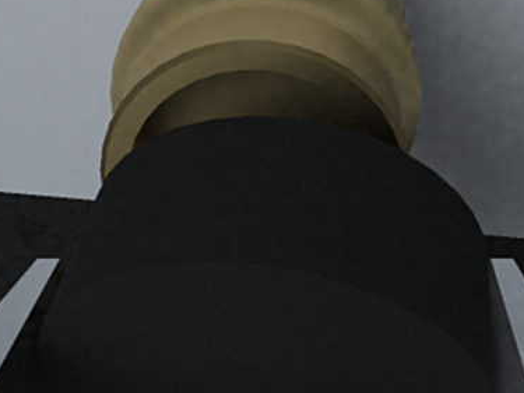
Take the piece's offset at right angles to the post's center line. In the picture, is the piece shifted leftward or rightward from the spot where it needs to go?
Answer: It's shifted rightward.

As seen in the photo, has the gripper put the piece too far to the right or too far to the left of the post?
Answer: It has put it too far to the right.

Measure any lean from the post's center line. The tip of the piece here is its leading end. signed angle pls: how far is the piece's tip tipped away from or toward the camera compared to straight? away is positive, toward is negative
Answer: -17°

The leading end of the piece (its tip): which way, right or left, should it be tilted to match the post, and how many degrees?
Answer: Left, 5°

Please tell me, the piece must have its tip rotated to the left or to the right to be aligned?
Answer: To the left.
